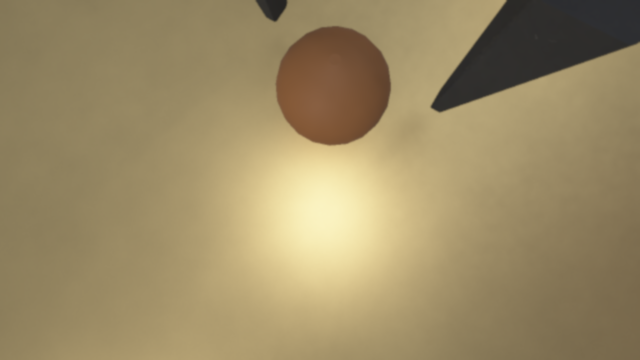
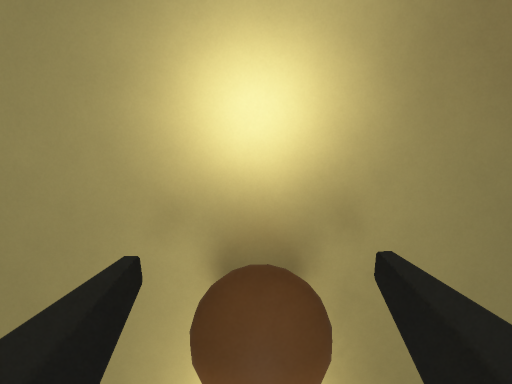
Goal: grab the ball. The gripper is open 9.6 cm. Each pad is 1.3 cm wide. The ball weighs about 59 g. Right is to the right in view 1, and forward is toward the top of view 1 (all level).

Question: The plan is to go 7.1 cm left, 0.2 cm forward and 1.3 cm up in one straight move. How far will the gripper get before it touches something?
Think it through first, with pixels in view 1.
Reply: Path of the gripper's tip: [356, 55] to [219, 39]
Height above the table: 1.9 cm to 3.2 cm
After 2.4 cm, a finger hits the ball at [388, 100].
Answer: About 2.4 cm
